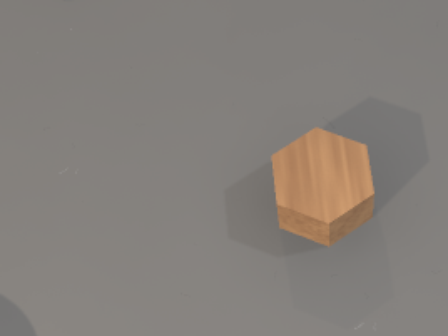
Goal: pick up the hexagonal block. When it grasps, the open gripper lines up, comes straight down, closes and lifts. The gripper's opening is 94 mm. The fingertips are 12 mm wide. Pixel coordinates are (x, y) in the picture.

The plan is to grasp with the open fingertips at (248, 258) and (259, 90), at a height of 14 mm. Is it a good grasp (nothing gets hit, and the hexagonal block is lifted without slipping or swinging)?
No.
